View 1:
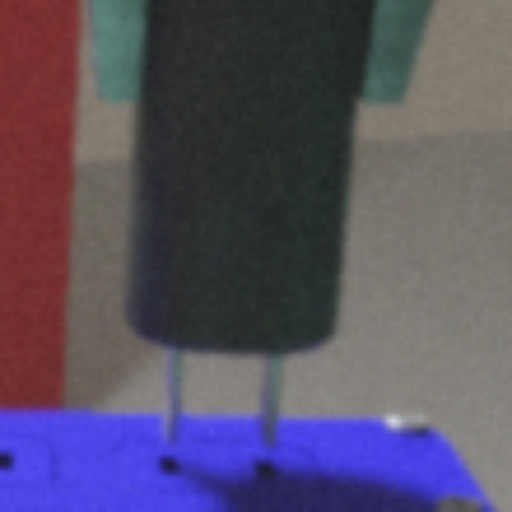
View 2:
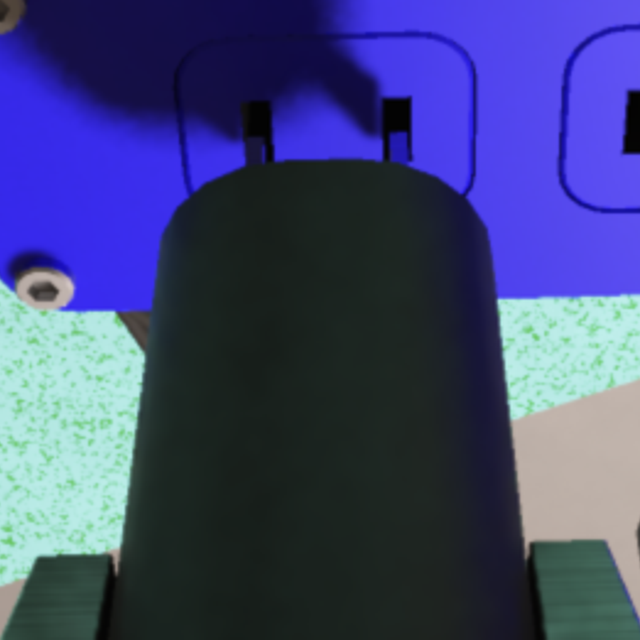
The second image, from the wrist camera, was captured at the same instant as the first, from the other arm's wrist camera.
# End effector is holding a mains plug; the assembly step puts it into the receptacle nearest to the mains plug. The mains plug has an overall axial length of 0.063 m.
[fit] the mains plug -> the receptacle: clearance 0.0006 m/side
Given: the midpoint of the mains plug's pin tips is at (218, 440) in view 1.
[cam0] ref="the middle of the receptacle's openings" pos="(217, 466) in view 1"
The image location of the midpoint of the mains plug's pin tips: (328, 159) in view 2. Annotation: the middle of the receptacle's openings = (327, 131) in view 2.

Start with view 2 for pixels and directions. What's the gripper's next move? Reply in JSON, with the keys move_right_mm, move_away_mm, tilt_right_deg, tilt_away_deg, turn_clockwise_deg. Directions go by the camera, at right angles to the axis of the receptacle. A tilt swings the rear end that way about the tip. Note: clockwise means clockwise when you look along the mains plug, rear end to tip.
{"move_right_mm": -0.1, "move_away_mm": -0.5, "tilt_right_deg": 0, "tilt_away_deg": 0, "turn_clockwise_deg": 0}
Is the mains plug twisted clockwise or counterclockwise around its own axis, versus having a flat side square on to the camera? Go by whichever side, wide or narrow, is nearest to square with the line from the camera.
Counterclockwise
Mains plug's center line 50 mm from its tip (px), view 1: (246, 67)
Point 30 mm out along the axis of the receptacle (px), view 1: (232, 248)
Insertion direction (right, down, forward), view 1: [0.01, 0.95, 0.31]
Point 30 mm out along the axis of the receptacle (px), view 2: (327, 375)
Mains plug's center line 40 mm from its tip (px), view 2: (325, 521)
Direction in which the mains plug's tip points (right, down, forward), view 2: [-0.01, -0.57, 0.82]
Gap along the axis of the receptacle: 3 mm
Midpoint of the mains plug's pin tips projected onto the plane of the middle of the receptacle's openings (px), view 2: (328, 136)
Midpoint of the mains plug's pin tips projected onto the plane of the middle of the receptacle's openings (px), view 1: (216, 465)
